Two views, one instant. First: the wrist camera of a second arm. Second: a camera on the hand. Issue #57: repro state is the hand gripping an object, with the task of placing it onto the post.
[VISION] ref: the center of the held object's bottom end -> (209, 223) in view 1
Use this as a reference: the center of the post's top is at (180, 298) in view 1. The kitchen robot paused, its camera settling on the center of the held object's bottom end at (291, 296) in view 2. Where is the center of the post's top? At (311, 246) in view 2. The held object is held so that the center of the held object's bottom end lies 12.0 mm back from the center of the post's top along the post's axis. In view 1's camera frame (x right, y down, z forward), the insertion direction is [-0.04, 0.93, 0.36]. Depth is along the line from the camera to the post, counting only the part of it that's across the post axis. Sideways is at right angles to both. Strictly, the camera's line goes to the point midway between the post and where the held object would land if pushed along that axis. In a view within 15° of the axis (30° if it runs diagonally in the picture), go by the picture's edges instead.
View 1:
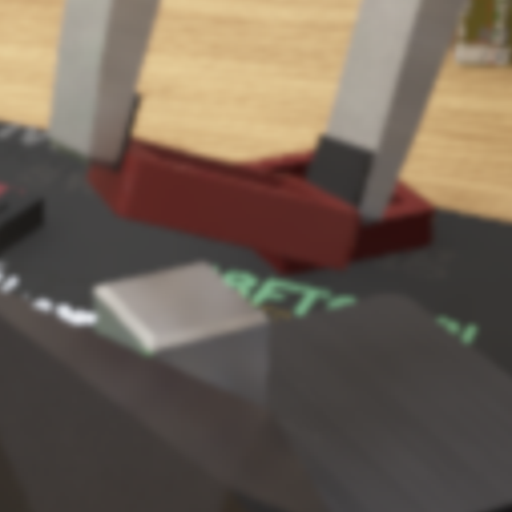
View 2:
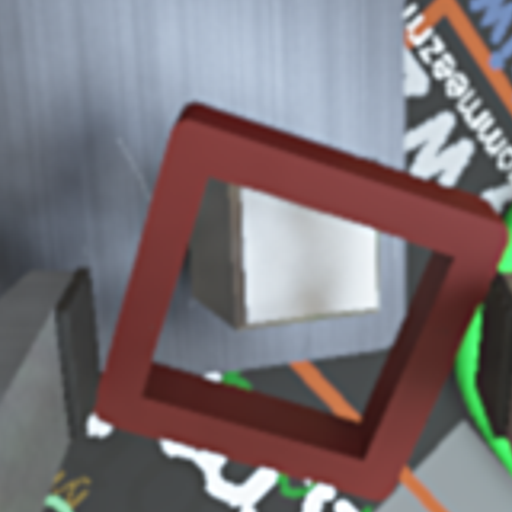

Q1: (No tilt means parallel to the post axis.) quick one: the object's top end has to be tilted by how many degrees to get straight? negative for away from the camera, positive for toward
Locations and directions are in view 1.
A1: +19.2°

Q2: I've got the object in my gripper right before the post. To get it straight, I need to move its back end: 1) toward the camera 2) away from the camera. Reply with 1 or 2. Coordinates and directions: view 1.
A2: 1
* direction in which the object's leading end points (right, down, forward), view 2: [0.00, -0.45, 0.89]
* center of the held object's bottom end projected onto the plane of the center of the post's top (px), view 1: (207, 279)
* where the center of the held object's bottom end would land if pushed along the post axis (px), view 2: (263, 280)
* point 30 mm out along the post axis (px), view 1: (185, 152)

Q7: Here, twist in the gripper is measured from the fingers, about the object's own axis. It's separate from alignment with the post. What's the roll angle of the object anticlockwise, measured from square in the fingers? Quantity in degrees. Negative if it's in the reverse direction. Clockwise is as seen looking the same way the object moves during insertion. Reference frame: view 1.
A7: -18.6
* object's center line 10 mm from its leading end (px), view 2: (292, 326)

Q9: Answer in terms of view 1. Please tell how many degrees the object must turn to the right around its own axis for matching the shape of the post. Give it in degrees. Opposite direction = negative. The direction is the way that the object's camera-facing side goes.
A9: 18.6

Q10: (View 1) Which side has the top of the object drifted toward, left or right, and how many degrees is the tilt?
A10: Right, 13.5°
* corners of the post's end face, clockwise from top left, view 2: (241, 180), (374, 170), (375, 306), (247, 323)
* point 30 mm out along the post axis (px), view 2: (402, 284)
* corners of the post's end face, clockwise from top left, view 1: (104, 284), (205, 262), (259, 312), (154, 337)

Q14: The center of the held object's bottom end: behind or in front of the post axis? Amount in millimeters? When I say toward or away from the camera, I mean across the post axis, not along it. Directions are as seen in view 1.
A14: behind, 7.7 mm
